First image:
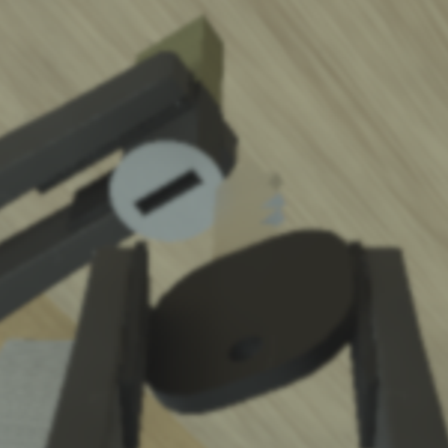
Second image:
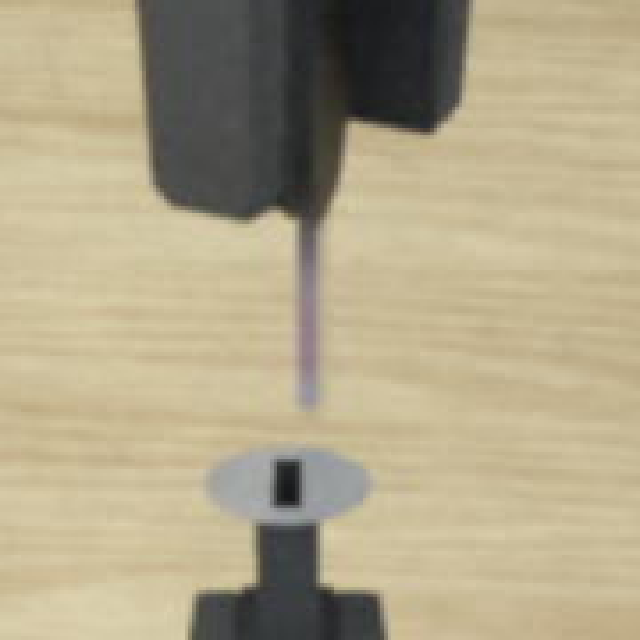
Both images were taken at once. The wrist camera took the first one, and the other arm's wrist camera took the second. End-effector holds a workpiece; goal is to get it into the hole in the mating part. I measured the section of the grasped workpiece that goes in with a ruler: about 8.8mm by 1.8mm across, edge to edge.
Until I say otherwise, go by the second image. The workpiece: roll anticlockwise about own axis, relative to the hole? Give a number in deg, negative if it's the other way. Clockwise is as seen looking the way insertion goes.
-9

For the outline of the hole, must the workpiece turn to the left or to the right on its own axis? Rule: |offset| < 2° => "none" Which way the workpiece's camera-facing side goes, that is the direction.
Right

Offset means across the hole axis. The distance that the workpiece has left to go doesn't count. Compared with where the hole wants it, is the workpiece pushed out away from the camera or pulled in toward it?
Pushed out

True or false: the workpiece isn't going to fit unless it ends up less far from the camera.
True

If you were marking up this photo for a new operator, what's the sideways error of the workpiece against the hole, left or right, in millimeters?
Right, 2.3 mm

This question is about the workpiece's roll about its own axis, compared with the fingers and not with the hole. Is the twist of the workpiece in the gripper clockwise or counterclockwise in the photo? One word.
counterclockwise

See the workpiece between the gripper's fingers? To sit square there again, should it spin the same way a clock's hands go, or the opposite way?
It should spin the same way as a clock's hands, by 24°.

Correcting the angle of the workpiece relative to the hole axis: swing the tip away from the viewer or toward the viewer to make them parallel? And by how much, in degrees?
0°
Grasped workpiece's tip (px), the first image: (249, 170)
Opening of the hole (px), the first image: (168, 192)
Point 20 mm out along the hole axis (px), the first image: (160, 278)
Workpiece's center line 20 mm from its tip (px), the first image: (250, 255)
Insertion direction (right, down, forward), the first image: [-0.03, -0.60, 0.80]
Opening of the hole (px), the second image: (287, 483)
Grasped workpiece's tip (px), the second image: (313, 416)
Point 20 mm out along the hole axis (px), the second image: (287, 263)
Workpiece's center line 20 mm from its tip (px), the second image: (315, 203)
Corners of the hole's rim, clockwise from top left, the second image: (273, 458), (302, 458), (303, 509), (272, 509)
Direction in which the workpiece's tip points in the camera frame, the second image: [0.00, 0.83, 0.56]
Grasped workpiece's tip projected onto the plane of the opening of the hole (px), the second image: (313, 428)
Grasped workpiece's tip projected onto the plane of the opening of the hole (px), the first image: (249, 165)
